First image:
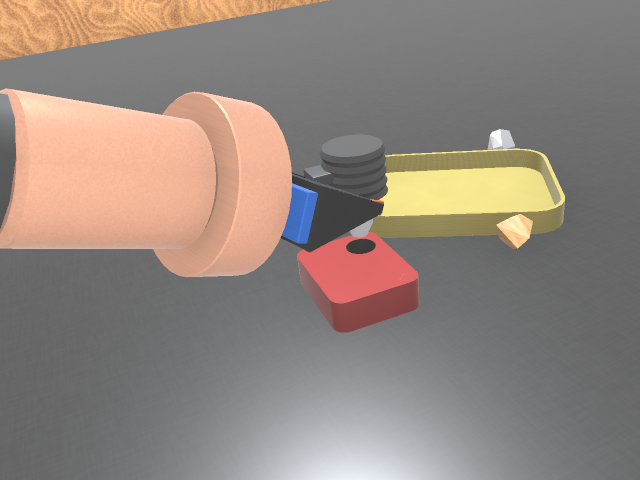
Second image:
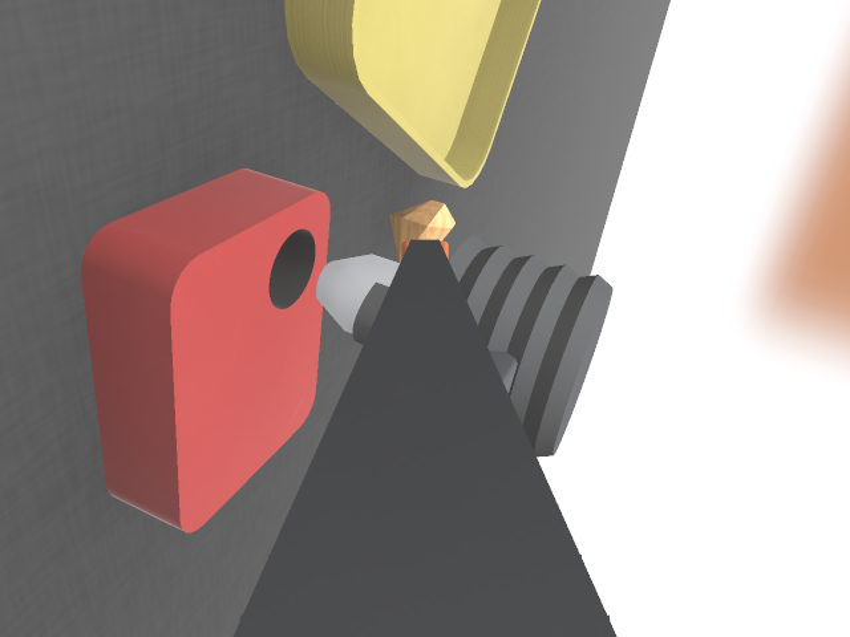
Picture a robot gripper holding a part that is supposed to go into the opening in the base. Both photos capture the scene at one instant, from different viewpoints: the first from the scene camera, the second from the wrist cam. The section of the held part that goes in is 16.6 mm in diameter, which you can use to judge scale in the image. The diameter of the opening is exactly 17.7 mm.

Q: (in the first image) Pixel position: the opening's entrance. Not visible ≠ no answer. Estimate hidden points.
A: (360, 246)
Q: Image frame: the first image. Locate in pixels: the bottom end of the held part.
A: (359, 234)
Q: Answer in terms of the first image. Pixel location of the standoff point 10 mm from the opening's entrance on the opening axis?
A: (359, 231)
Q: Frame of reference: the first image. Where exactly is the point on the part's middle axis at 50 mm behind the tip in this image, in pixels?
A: (352, 153)
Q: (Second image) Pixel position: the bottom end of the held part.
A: (327, 281)
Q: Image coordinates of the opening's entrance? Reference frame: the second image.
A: (293, 269)
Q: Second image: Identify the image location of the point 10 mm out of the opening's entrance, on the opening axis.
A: (334, 284)
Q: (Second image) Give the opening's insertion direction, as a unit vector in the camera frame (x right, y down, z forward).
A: [-0.91, -0.32, 0.28]
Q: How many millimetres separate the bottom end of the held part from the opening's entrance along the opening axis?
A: 8.2 mm
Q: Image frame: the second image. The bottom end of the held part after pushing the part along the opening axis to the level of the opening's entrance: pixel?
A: (293, 269)
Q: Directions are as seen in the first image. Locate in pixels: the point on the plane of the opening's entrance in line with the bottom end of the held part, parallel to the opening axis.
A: (360, 246)
